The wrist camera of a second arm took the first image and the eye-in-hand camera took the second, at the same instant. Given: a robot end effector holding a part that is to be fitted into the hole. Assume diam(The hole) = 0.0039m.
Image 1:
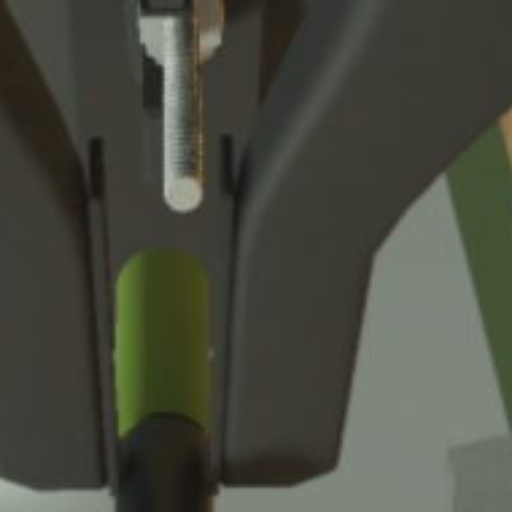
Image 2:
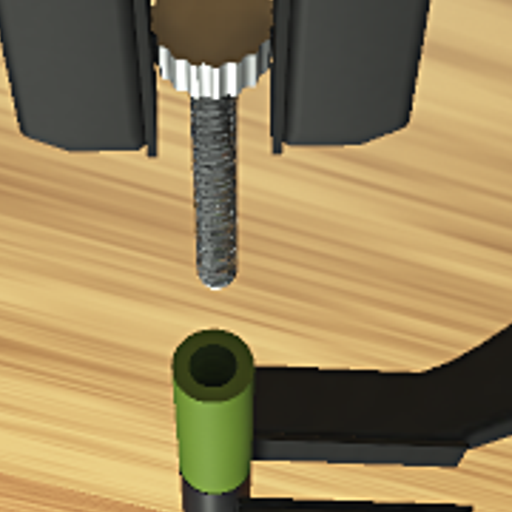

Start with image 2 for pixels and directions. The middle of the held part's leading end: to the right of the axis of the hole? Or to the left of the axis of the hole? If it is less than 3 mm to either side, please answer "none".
none
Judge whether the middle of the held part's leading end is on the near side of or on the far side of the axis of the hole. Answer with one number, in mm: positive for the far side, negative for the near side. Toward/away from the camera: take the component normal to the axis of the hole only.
+1.7
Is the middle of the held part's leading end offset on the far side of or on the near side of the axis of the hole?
Far side
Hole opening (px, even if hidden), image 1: x=162, y=289
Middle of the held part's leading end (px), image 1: x=183, y=194
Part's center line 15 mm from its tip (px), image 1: x=181, y=76
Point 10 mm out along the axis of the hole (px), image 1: x=161, y=201
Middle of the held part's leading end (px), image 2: x=217, y=272
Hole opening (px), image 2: x=213, y=365
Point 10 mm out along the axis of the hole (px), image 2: x=211, y=293
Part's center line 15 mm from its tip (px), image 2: x=214, y=130
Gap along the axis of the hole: 10.1 mm
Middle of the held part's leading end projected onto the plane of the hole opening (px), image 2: x=218, y=346
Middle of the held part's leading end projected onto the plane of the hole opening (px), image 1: x=185, y=283
